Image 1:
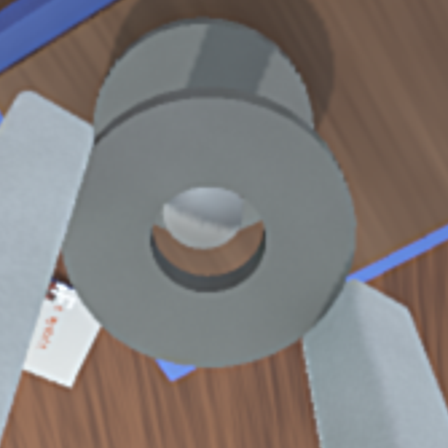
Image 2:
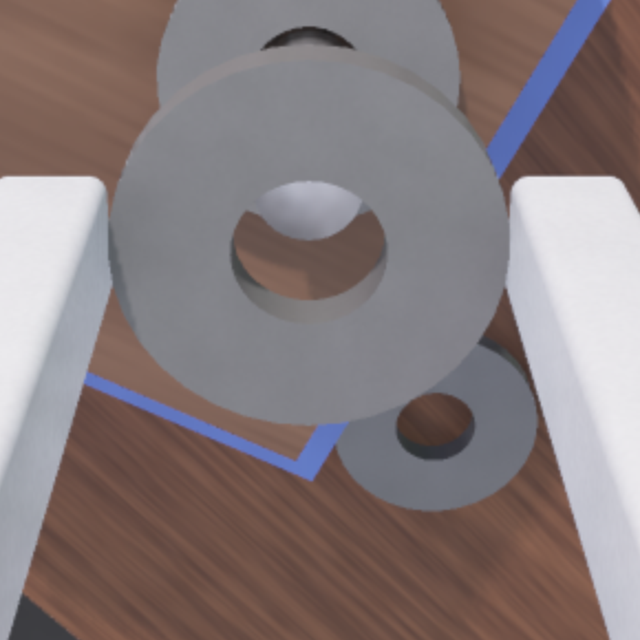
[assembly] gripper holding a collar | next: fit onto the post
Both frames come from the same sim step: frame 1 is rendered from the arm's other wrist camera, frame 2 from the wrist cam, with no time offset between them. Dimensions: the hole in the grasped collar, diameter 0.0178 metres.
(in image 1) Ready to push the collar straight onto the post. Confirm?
Yes. It's lined up and straight, so push it straight on.
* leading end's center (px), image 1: (208, 225)
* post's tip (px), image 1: (203, 212)
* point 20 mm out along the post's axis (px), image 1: (203, 264)
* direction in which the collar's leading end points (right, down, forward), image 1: [0.00, -0.43, 0.90]
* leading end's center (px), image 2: (308, 232)
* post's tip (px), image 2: (308, 190)
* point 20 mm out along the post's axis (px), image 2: (308, 260)
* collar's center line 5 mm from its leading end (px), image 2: (308, 250)
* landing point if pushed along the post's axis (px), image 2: (308, 202)
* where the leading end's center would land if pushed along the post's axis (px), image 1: (207, 204)
